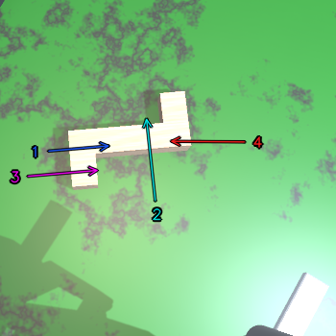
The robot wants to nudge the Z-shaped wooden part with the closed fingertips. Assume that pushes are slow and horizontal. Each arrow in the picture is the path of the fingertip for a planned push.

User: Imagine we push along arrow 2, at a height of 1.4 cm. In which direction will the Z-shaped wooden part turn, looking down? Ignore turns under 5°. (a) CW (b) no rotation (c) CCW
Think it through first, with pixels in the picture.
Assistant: The push goes from (155, 200) to (146, 119).
In the picture, it goes mostly up.
The center of mass is at (128, 140).
The push's line passes right of the center of mass.
Pushing up, right of the center of mass, turns it counterclockwise.
Answer: c
